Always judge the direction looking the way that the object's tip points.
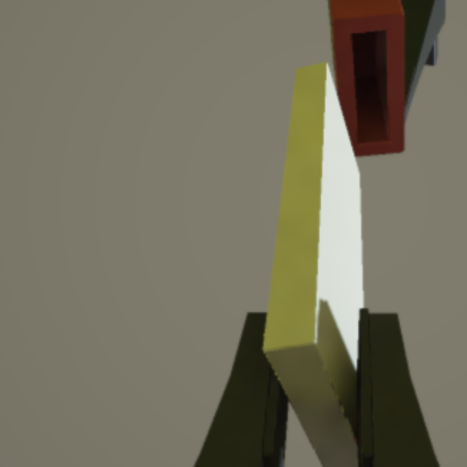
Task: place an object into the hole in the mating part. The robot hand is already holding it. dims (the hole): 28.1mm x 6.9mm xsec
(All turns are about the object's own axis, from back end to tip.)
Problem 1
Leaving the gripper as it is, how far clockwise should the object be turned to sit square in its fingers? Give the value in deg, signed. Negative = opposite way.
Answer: 14
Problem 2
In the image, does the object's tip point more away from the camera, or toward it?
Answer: away
